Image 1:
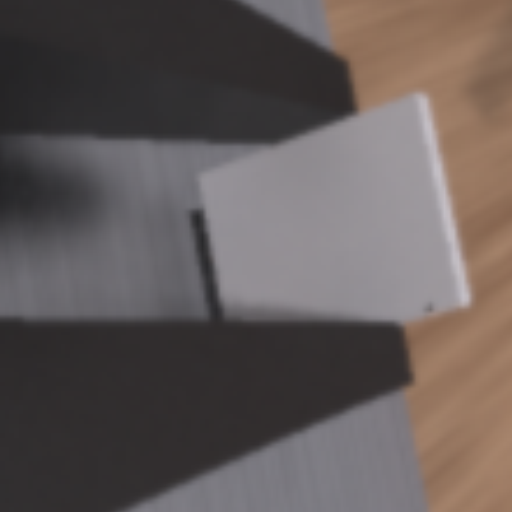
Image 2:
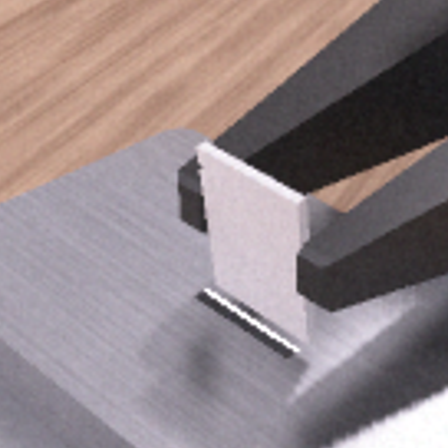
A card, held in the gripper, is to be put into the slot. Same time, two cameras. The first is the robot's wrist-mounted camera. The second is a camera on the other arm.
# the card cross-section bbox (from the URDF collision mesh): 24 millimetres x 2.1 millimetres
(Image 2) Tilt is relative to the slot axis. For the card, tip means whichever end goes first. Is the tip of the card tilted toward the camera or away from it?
away
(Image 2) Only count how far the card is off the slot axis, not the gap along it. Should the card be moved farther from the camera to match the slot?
Yes
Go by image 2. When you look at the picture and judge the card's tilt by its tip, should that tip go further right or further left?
The tip should go further left.
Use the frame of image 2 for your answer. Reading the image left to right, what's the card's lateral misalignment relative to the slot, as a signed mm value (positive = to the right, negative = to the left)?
+4 mm
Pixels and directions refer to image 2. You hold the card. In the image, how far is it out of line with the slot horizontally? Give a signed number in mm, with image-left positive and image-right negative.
-4 mm
